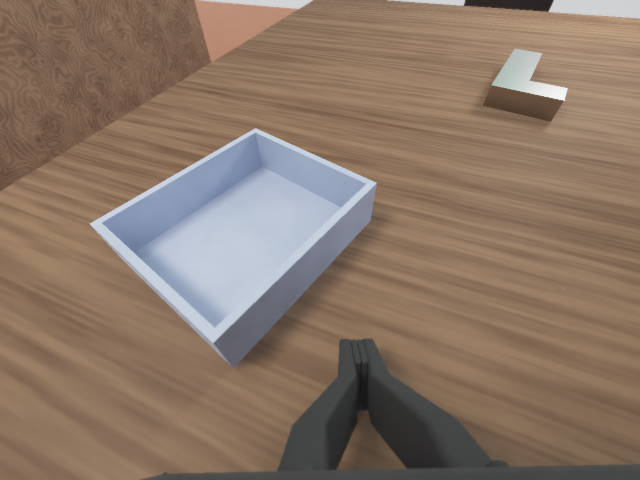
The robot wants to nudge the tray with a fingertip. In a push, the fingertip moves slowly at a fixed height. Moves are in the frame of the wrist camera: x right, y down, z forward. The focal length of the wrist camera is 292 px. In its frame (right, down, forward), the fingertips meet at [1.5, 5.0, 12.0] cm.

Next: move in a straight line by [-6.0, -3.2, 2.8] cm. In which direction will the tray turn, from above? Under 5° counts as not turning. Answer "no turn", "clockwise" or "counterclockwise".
clockwise

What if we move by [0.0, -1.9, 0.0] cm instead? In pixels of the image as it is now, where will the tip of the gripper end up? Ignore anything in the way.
[356, 315]

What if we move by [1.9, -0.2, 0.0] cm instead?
[403, 355]

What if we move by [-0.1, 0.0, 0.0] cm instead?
[354, 361]
